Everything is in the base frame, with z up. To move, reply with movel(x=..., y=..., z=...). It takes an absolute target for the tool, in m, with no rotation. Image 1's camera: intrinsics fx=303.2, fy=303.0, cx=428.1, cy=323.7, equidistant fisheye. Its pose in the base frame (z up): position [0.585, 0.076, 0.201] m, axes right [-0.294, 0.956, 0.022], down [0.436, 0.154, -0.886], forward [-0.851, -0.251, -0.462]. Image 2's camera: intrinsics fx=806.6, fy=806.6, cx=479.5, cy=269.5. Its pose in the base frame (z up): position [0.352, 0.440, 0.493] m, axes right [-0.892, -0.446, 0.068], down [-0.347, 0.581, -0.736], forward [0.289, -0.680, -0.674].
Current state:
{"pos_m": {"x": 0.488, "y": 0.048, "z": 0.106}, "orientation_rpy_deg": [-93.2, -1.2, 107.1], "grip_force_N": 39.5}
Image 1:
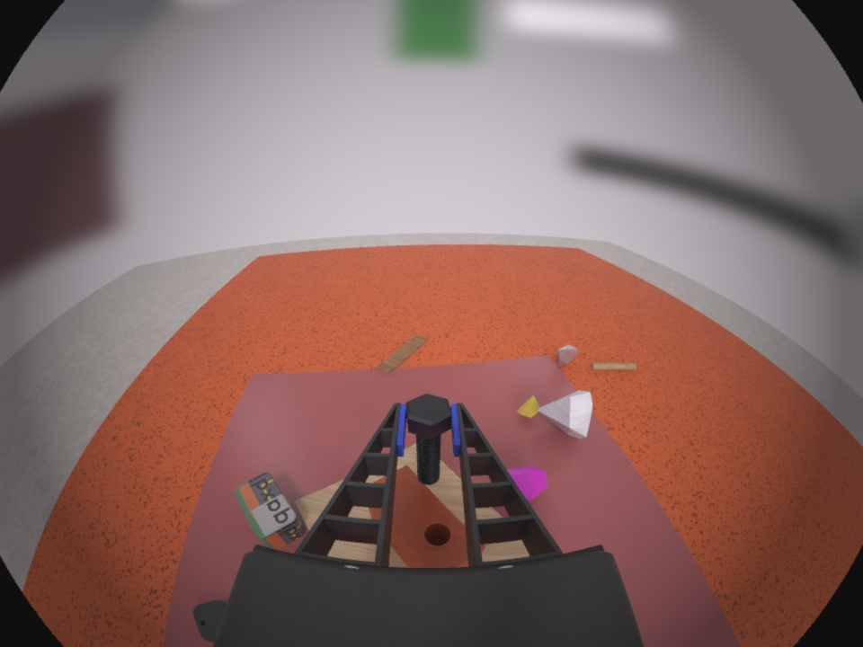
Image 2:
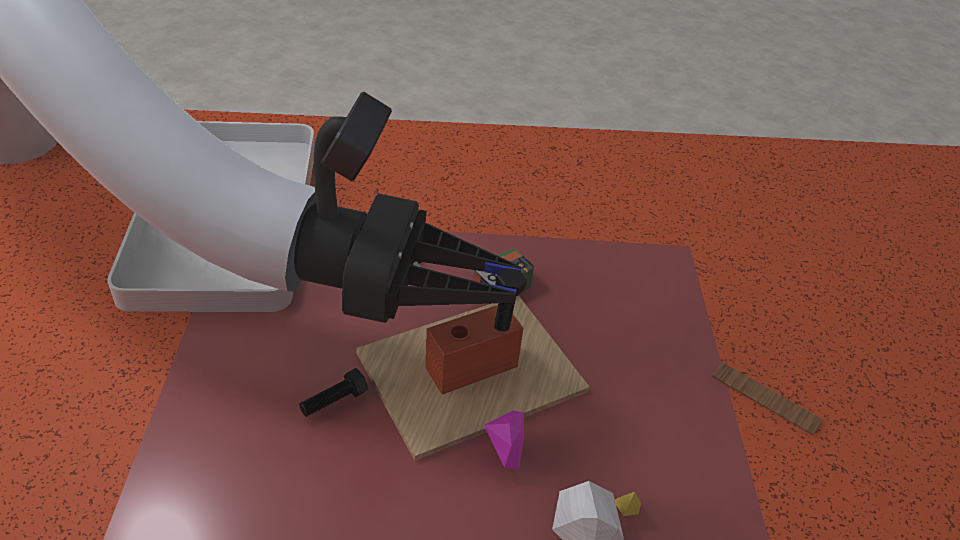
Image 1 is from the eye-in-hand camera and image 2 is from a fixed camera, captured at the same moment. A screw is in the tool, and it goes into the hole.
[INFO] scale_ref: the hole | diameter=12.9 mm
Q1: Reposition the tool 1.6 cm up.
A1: movel(x=0.488, y=0.048, z=0.122)

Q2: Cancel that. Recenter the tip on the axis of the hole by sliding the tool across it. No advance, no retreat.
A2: movel(x=0.516, y=0.061, z=0.106)
